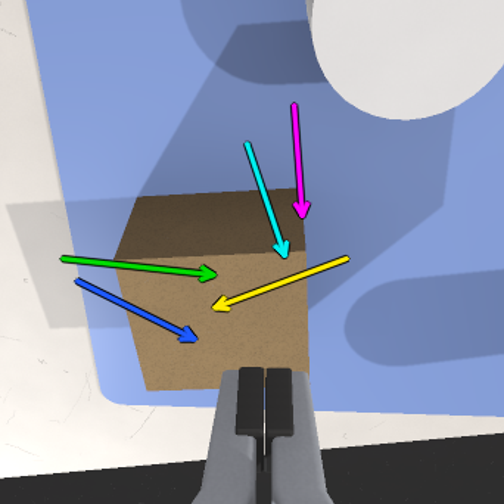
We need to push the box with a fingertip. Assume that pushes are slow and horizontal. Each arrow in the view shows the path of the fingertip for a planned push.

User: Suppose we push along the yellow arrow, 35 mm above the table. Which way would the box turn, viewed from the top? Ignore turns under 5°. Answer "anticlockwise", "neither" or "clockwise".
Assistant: neither
